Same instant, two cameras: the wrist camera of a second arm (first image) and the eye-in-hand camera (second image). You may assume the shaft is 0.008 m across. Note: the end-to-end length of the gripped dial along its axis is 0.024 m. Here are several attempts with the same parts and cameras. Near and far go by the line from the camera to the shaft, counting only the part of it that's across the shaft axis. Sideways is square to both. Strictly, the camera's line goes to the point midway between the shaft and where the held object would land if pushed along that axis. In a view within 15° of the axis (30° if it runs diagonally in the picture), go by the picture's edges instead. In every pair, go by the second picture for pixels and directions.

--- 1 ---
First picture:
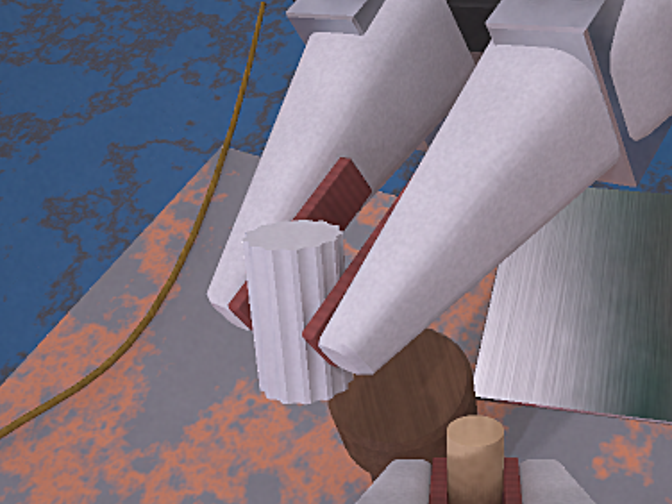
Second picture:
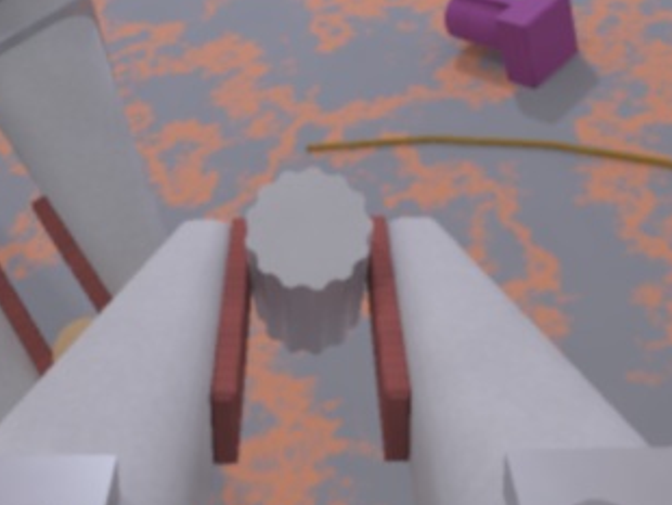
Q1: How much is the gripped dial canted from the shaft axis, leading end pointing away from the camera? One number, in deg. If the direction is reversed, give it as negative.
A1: 0.2
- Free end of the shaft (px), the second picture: (85, 349)

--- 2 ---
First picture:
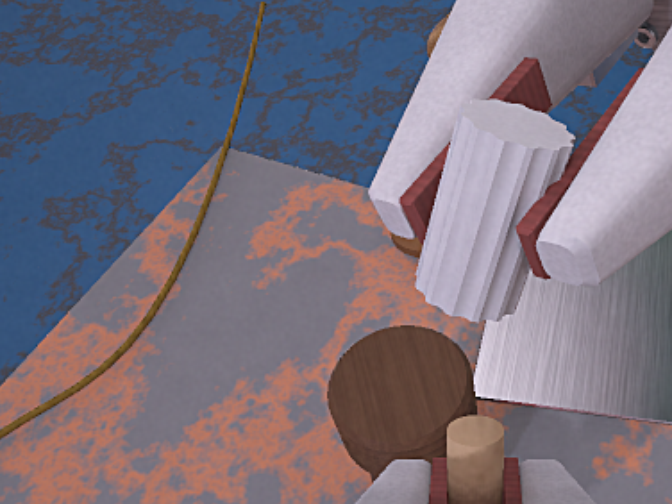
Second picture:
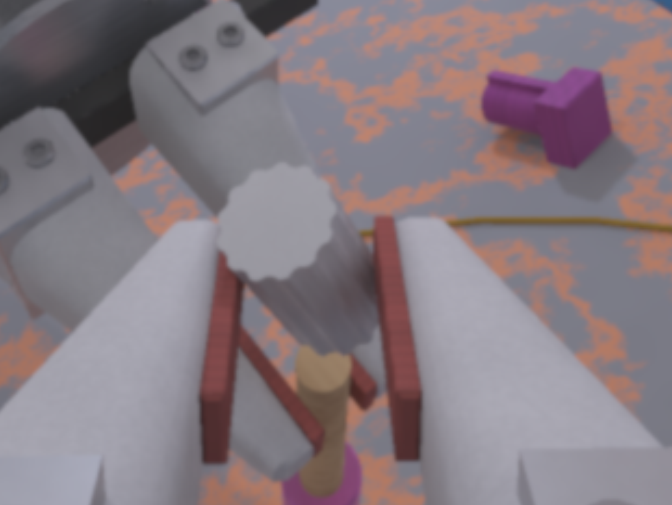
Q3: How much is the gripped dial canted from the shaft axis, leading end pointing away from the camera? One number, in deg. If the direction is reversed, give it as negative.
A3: 3.1
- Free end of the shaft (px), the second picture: (322, 363)

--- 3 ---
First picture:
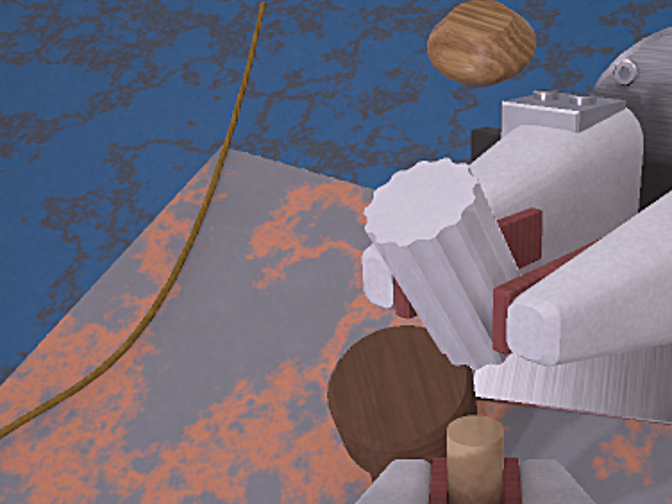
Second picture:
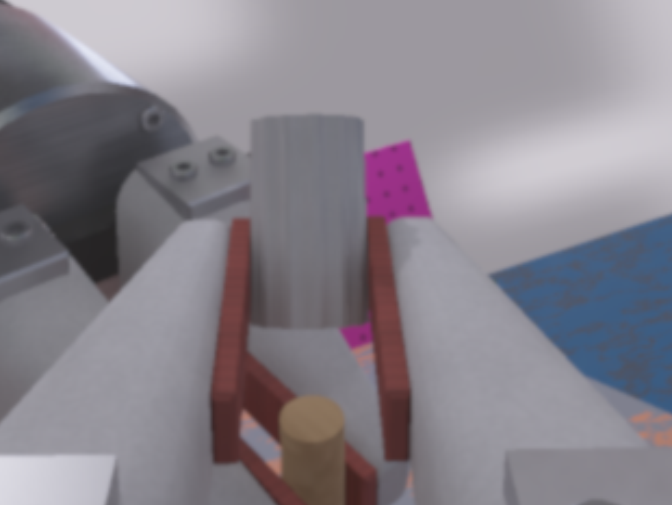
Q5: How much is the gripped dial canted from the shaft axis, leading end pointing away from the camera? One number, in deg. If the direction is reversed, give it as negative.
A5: -31.6
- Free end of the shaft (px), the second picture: (312, 418)

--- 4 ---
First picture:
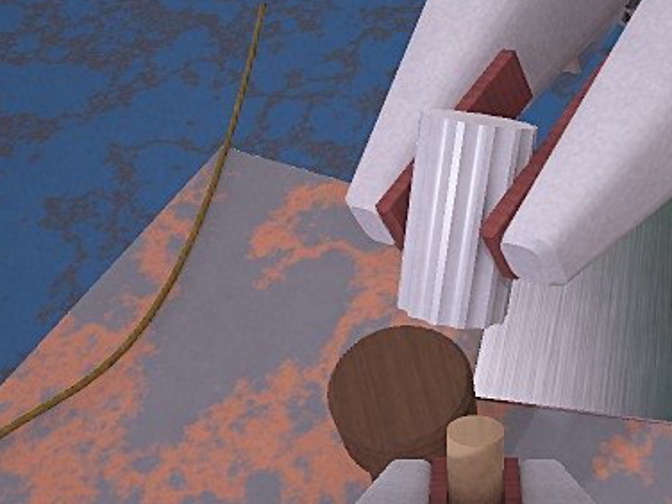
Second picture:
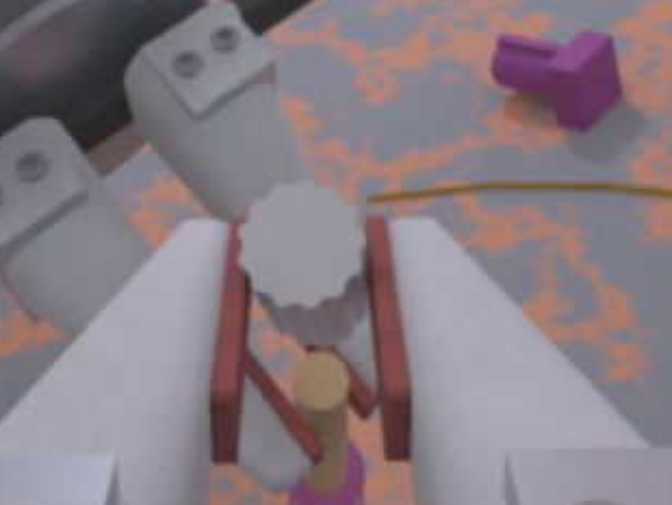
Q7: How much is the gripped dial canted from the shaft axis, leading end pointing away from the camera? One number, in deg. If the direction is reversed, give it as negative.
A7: 9.1
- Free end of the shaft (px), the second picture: (320, 380)
